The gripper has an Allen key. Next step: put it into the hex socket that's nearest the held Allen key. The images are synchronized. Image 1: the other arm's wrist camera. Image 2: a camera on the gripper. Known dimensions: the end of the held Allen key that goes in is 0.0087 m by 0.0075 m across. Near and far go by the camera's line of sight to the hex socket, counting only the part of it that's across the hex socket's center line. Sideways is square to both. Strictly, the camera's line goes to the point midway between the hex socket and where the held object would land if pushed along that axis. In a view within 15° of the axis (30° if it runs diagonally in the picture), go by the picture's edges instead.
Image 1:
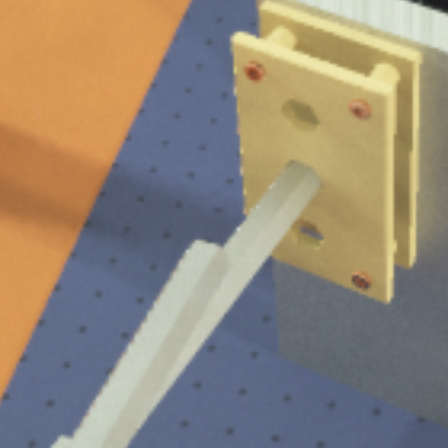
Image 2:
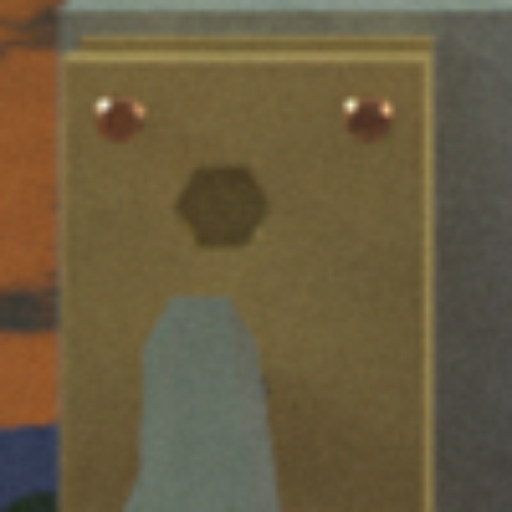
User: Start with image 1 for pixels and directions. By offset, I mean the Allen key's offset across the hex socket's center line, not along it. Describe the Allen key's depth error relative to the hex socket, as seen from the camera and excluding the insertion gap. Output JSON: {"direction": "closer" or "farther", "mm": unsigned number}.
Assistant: {"direction": "farther", "mm": 1.6}
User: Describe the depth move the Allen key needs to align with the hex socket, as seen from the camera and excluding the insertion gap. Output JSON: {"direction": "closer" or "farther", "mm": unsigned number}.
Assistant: {"direction": "closer", "mm": 1.6}
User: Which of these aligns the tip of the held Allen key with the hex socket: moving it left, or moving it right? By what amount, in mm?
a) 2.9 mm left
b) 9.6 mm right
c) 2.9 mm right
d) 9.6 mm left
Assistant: a
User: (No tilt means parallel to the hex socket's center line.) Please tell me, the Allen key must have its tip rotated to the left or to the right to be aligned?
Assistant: To the right.
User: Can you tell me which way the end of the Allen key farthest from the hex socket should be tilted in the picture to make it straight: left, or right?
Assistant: Left
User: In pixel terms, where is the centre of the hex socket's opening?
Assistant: (300, 116)
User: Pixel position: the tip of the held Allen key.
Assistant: (210, 254)
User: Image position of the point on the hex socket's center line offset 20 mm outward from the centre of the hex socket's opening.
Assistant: (244, 185)
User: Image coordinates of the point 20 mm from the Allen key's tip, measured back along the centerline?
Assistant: (157, 344)
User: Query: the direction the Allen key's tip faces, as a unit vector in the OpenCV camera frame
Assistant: [0.30, -0.57, 0.77]
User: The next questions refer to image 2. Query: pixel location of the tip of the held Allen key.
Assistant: (200, 343)
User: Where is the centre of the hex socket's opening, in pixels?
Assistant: (221, 208)
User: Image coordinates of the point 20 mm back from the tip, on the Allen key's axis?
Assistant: (204, 422)
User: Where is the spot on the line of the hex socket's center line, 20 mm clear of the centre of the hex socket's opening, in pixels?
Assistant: (197, 262)
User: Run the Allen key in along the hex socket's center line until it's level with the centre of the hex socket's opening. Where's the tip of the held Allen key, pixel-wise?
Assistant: (242, 239)
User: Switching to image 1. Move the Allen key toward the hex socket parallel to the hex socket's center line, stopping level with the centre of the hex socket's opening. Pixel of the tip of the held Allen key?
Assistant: (309, 130)
